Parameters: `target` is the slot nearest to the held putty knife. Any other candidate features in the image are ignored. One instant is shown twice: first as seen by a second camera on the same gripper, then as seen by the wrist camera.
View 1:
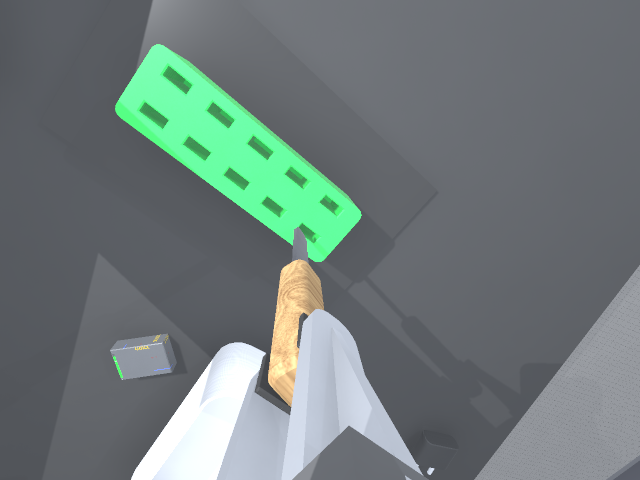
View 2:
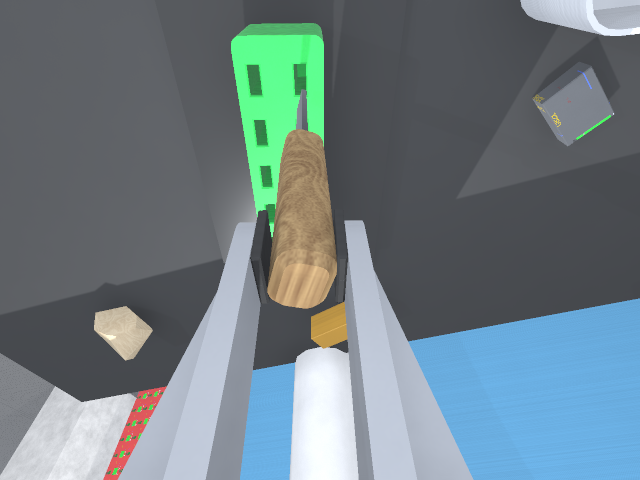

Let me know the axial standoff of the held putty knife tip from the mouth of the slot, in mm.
4.7 mm

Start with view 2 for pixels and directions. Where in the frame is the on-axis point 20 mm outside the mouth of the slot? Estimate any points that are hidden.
[299, 91]

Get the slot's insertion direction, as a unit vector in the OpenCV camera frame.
[-0.02, -0.63, 0.77]

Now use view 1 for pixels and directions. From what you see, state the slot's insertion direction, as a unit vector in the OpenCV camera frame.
[-0.09, -0.33, 0.94]

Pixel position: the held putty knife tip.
[300, 231]

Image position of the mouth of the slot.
[308, 233]

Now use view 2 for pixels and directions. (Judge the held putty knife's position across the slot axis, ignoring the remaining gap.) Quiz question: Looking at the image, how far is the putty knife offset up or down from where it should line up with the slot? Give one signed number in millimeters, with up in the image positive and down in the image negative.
-6.1 mm

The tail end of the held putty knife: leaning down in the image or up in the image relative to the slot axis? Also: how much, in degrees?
Down, 1°

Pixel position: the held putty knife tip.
[301, 95]

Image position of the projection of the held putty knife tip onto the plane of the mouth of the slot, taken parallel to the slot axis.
[301, 92]

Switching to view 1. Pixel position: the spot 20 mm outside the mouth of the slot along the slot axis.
[309, 244]

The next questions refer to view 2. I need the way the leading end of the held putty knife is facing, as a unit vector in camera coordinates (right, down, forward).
[-0.04, -0.65, 0.76]

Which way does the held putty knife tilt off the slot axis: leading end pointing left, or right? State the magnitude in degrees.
Left, 1°

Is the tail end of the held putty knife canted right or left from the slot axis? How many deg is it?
Right, 1°

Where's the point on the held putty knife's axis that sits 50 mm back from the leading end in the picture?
[301, 136]

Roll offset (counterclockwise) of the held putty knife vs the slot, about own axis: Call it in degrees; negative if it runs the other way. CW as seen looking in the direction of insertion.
-16

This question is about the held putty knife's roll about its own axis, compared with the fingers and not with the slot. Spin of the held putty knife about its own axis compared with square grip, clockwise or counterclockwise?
Clockwise

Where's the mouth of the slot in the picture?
[300, 80]

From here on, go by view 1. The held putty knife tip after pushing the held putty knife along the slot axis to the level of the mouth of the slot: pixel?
[300, 228]

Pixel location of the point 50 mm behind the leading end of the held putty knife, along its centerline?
[300, 264]
